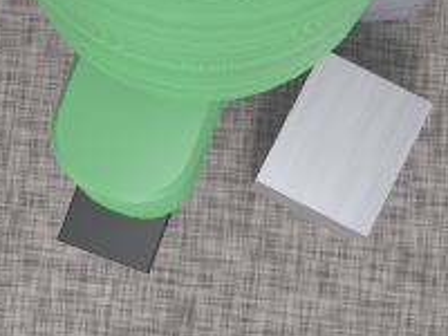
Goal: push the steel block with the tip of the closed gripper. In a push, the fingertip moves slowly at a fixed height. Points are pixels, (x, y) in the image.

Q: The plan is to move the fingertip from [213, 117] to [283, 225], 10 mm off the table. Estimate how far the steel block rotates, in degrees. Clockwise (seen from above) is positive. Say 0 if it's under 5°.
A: -33
